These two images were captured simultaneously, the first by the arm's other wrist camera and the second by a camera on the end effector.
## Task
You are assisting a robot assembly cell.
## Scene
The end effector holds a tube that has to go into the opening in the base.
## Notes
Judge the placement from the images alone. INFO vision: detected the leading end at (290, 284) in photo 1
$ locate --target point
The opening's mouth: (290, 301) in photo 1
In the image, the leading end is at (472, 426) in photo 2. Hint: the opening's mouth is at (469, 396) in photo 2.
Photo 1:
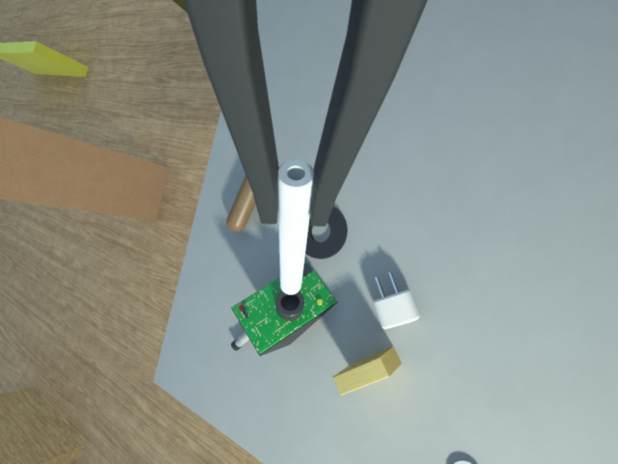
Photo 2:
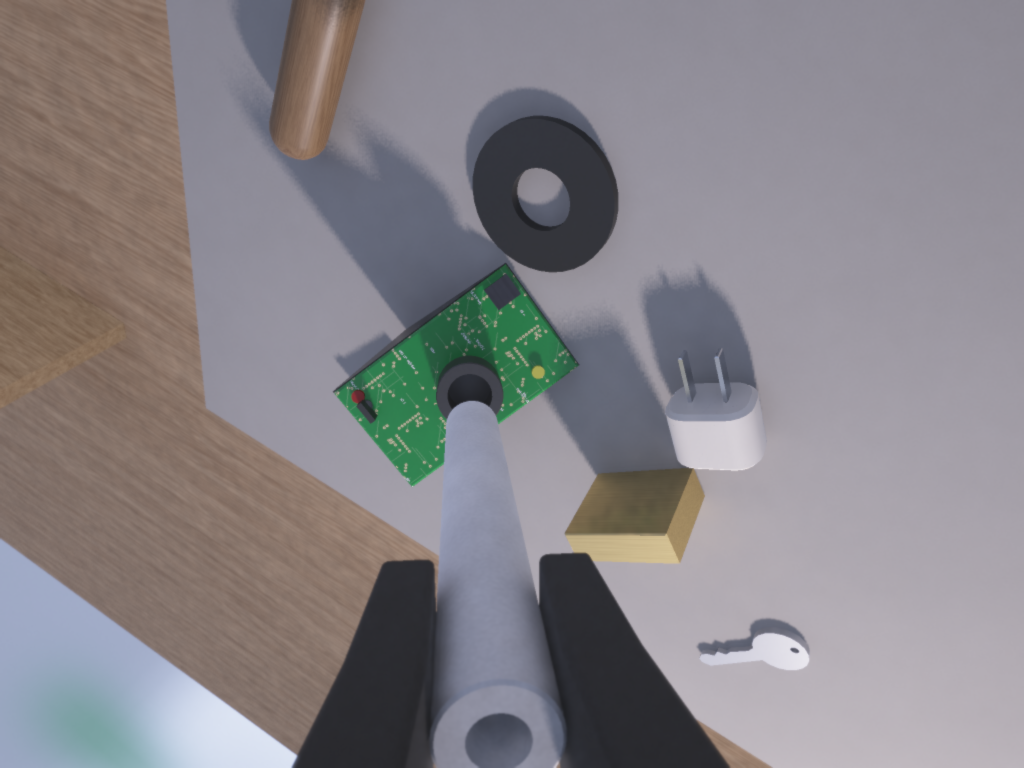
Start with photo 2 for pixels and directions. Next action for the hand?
It's lined up and straight, so push it straight in.
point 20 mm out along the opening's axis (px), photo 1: (290, 293)
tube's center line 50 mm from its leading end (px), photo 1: (292, 256)
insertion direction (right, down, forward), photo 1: [-0.06, 0.50, 0.86]
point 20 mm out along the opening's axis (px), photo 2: (470, 408)
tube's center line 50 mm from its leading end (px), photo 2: (476, 482)
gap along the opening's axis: 42.1 mm
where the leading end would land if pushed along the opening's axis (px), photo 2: (469, 396)
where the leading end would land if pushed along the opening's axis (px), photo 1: (290, 301)
